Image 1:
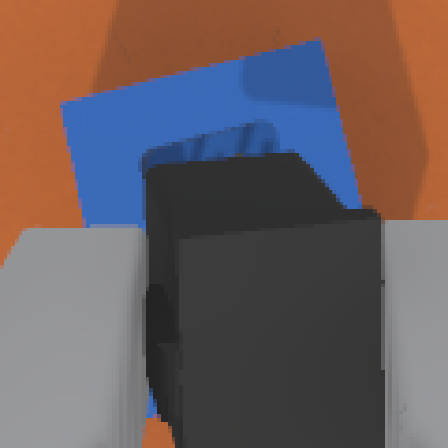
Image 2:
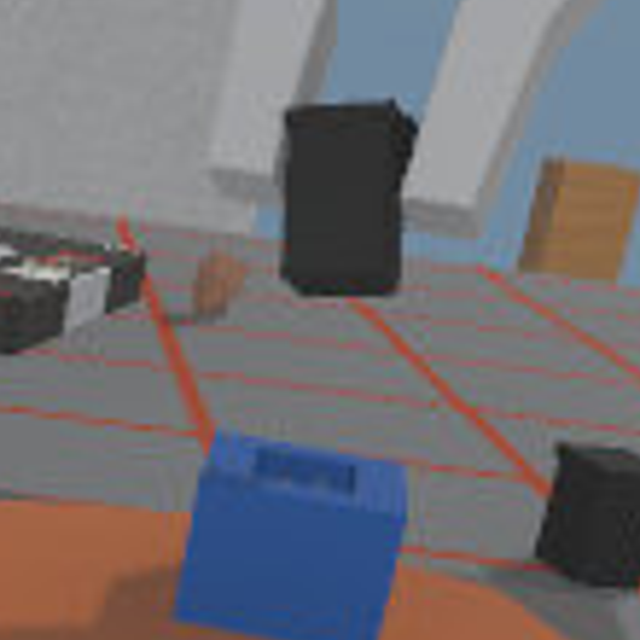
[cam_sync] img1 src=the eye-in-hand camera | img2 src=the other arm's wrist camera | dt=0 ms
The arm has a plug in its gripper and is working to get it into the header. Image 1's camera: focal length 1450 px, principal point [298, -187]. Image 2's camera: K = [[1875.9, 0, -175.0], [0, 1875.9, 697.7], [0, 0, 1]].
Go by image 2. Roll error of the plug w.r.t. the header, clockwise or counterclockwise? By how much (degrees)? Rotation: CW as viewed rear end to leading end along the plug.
10° clockwise

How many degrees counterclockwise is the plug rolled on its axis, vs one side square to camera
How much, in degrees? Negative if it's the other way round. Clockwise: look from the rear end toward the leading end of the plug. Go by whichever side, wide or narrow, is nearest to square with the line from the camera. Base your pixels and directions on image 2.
-9

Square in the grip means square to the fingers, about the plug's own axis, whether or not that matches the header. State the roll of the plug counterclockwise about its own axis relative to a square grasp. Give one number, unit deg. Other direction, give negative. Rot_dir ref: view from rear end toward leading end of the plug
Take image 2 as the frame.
1

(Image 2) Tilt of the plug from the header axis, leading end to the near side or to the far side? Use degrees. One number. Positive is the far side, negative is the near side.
-18

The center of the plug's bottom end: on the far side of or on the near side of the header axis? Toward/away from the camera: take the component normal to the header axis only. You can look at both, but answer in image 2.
Far side

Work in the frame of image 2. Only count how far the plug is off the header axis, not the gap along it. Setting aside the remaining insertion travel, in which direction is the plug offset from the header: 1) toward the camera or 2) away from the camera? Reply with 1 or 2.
2
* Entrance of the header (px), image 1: [225, 225]
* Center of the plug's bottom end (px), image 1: [227, 262]
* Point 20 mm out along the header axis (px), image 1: [214, 238]
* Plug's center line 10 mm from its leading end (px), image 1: [257, 318]
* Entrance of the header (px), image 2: [305, 470]
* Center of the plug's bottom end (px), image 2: [340, 285]
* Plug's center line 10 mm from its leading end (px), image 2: [345, 193]
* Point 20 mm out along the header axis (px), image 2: [344, 292]
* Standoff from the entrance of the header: 2.04 cm
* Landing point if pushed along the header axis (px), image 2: [301, 466]
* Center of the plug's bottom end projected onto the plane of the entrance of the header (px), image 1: [237, 244]
